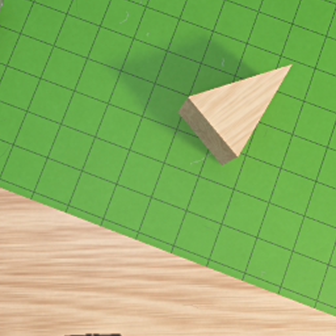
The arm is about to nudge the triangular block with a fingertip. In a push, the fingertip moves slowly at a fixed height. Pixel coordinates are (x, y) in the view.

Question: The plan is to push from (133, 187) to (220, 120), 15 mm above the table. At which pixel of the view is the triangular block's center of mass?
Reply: (231, 113)

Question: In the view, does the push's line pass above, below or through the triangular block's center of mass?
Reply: Through it

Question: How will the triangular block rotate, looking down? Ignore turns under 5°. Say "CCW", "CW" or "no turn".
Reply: no turn
